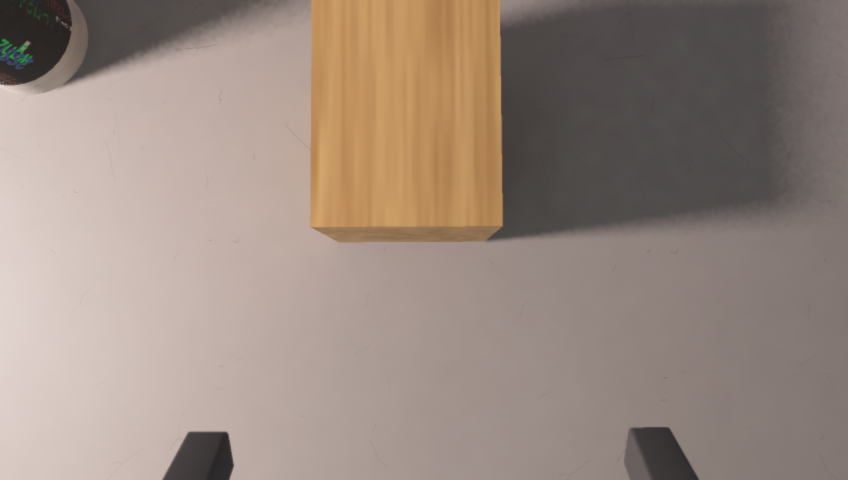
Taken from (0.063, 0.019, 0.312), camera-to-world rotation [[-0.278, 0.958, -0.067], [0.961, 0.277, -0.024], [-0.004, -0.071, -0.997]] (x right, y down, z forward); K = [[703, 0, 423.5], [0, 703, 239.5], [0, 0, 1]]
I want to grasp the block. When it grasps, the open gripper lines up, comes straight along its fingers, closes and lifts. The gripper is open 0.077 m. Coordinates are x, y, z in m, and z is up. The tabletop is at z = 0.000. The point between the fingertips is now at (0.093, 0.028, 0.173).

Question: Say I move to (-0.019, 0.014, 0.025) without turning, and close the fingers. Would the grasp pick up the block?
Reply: No.

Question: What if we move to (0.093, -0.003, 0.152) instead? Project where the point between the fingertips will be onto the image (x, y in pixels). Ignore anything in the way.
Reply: (297, 389)

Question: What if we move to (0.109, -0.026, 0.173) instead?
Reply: (143, 452)

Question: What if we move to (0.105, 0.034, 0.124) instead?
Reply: (437, 460)

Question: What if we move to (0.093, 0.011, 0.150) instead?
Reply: (359, 405)
